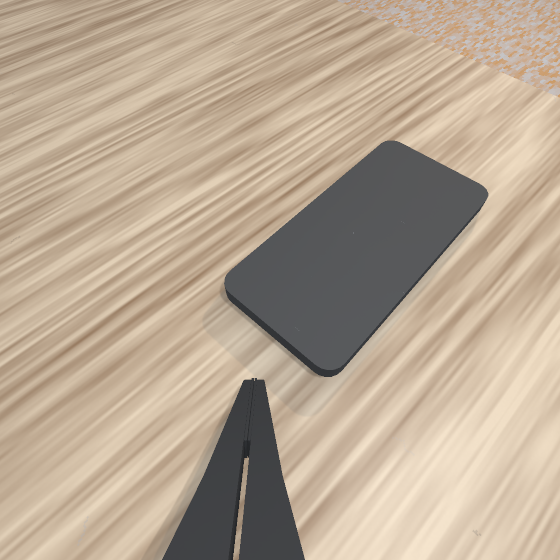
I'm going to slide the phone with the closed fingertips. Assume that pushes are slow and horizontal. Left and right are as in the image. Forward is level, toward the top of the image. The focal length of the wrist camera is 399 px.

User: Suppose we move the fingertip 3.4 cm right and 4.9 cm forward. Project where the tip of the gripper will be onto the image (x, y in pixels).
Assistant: (330, 284)

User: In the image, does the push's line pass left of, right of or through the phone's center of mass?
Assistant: Through it

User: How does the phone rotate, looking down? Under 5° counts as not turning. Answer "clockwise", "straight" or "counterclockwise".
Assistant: straight
